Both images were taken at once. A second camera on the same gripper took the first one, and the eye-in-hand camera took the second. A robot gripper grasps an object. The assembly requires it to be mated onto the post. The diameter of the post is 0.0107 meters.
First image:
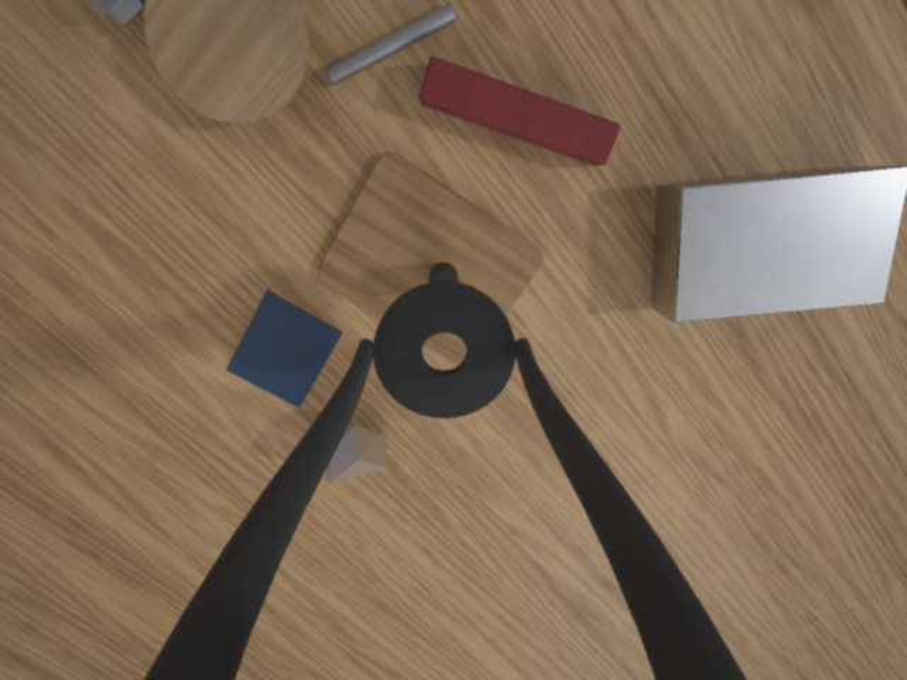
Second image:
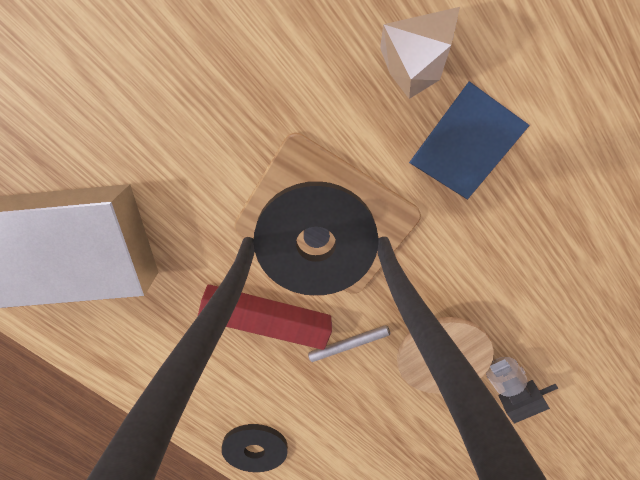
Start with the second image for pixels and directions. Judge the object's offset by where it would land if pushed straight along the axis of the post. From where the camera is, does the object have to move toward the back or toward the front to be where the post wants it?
back
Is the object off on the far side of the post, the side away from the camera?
No
